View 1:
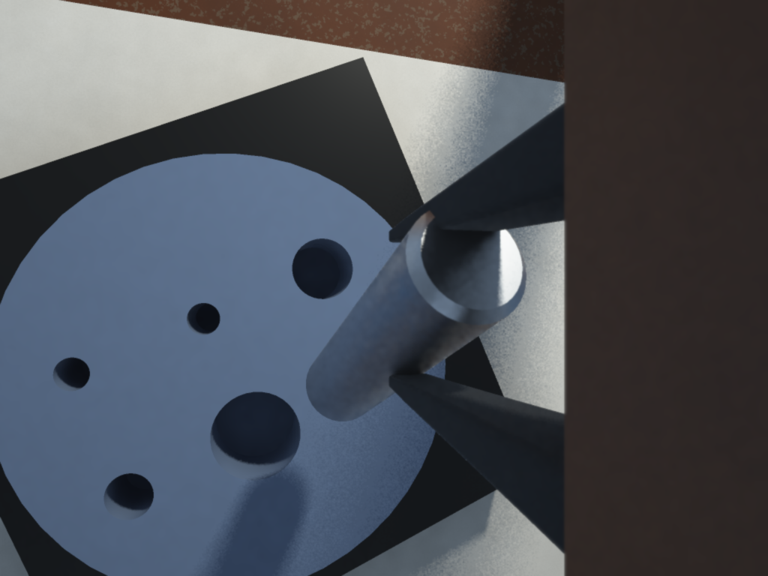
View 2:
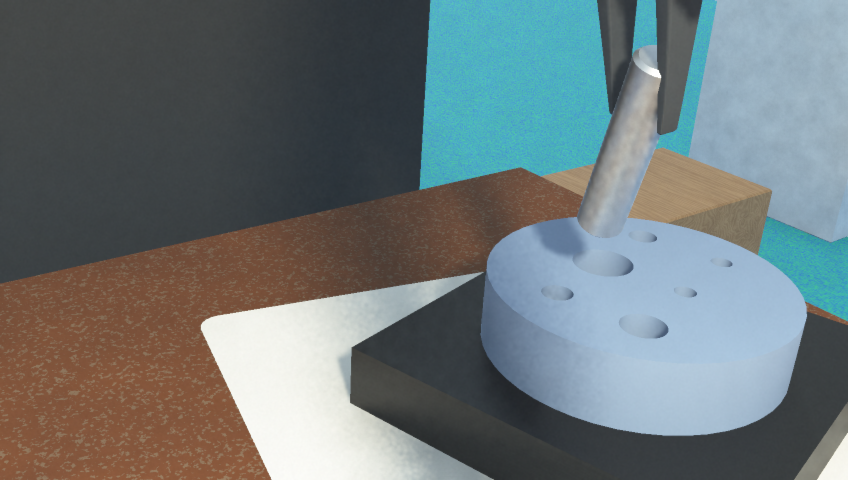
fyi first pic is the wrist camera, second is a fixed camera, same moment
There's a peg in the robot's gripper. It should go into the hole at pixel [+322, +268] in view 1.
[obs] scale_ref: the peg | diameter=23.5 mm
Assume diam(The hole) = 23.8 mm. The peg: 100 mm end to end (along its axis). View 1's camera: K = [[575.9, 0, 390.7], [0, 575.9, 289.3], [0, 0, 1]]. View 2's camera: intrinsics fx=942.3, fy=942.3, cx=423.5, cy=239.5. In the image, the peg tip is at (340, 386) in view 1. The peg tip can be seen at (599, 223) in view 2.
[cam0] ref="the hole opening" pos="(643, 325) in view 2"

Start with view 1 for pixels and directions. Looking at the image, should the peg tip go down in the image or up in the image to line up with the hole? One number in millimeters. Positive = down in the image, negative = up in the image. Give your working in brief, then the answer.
Tip at (340, 386), hole at (322, 268)
Gap along the axis ≈ 37.2 mm
Pushed straight in, it lands at (326, 373)
Its miss has a component of 104.6 px down in the image
Scale that way ≈ 2.57 px/mm
Offset = 104.6 / 2.57 = 40.7 mm
Answer: -40.7
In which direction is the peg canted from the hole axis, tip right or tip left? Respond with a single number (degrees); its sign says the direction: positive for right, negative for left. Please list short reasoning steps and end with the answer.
Tip at (340, 386)
50 mm back along its center line: (386, 341)
If it were straight, that would be at (370, 414)
The difference has a component of 18.7 px right
At about 3.97 px/mm, that's 18.7 / 3.97 = 4.7 mm
Its back end leans asin(4.7 / 50) = 5° that way, so its tip points left
Answer: -5
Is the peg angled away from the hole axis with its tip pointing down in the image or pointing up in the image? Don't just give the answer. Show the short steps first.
Tip at (340, 386)
50 mm back along its center line: (386, 341)
If it were straight, that would be at (370, 414)
The difference has a component of 70.7 px up in the image
At about 4.07 px/mm, that's 70.7 / 4.07 = 17.4 mm
Its back end leans asin(17.4 / 50) = 20° that way, so its tip points down in the image
Answer: down
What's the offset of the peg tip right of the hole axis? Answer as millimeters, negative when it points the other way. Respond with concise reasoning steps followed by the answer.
Tip at (340, 386), hole at (322, 268)
Gap along the axis ≈ 37.2 mm
Pushed straight in, it lands at (326, 373)
Its miss has a component of 3.9 px right
Scale that way ≈ 2.56 px/mm
Offset = 3.9 / 2.56 = 1.5 mm
Answer: 1.5
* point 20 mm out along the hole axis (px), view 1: (329, 265)
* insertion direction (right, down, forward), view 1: [-0.23, 0.03, 0.97]
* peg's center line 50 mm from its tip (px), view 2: (627, 147)
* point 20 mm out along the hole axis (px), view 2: (650, 289)
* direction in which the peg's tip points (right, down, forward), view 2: [-0.13, 0.69, 0.71]
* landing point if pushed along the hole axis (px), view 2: (589, 289)
